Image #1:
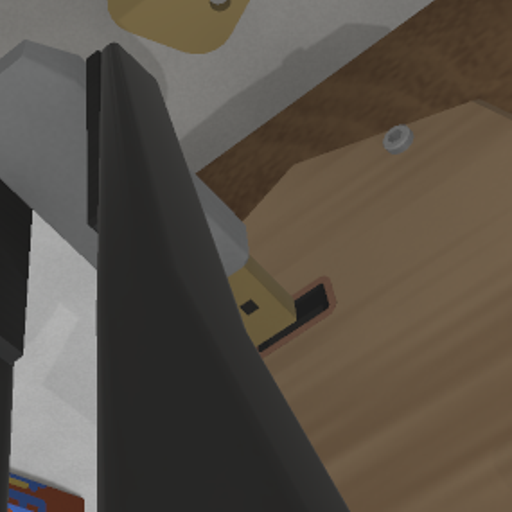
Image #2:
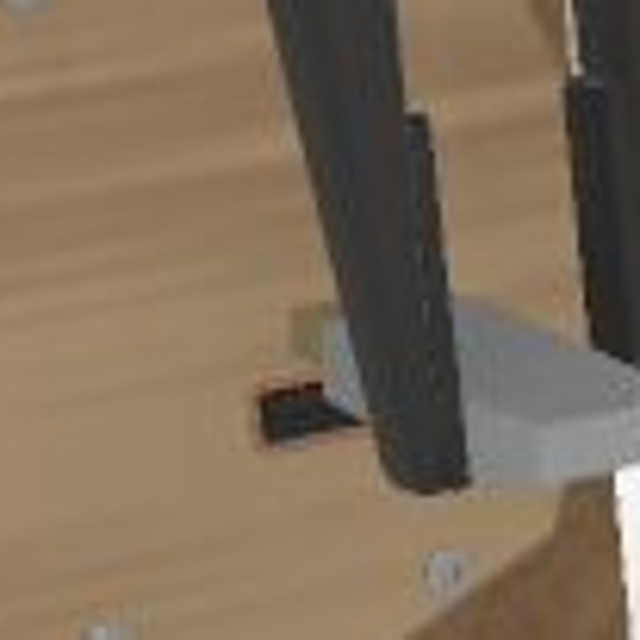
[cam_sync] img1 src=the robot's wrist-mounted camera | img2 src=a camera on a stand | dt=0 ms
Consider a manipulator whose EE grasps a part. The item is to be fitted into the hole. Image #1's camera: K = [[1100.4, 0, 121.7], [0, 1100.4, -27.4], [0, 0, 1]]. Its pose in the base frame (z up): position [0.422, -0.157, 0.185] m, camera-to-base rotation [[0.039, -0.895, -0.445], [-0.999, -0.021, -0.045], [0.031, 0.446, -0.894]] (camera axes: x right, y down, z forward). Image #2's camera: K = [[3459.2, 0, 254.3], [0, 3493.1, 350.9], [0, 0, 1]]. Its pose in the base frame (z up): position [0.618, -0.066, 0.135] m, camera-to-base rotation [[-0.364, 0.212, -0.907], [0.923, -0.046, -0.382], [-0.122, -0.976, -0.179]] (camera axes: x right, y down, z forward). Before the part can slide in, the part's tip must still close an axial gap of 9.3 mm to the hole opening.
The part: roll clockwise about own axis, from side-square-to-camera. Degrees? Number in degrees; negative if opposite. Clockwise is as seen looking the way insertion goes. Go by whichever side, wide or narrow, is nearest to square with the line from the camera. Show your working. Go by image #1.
Across its leading end, its midline runs from (224, 356) to (296, 309)
Square to the camera, that would run from (228, 367) to (290, 298)
So it's rolled about 25° clockwise
So: 25
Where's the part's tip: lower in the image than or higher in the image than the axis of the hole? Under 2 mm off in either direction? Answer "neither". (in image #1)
lower
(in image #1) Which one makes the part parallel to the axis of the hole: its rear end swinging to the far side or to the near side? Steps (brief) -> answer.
If it were straight, the part would be seen about 52° from end-on
It's seen about 57° from end-on
Its rear end leans 57 - 52 = 5° to the far side, so its leading end points to the near side
So: near side
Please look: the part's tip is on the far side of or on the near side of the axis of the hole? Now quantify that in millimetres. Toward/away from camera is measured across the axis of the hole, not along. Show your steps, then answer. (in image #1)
Image #1: leading end at (259, 333), hole at (291, 317)
Image #2: leading end at (346, 320), hole at (319, 407)
Let g be the gap along the axis, d the offset away from image #1's camera, and s the offset downward in image #1
s ≈ 4.4 mm
In image #1 it looks 1.8 mm out along the axis: 0.78 g + 0.62 d - 0.01 s = 1.8
In image #2 it looks -8.6 mm across the axis (down is positive): 0.59 d - 0.81 s = -8.6
Solving: g = 9.1 mm, d = -8.5 mm
So: 8.5 mm to the near side
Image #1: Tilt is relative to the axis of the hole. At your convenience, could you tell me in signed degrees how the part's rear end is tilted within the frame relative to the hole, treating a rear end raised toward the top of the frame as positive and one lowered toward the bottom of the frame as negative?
+3°
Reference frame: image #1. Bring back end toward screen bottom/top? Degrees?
Toward screen bottom, 3°
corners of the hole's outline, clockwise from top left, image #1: (253, 327), (323, 281), (330, 307), (258, 354)
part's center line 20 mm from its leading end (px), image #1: (160, 235)
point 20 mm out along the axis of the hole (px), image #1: (200, 236)
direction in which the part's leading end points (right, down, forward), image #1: [0.66, 0.70, 0.27]
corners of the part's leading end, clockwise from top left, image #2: (286, 308), (401, 285), (405, 331), (290, 354)
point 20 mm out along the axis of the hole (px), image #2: (404, 437)
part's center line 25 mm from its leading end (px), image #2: (460, 377)
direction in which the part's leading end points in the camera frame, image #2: [-0.38, -0.21, 0.90]
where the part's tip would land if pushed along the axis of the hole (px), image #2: (307, 309)
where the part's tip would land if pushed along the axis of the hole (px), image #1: (303, 371)
